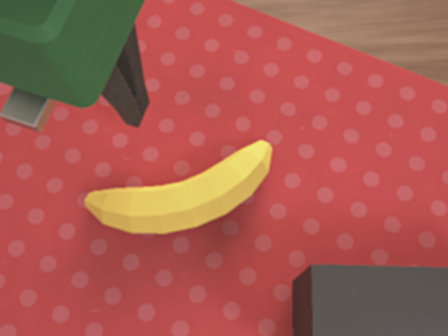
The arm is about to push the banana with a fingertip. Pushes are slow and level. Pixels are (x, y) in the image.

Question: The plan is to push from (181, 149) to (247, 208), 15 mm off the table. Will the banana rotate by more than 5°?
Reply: Yes
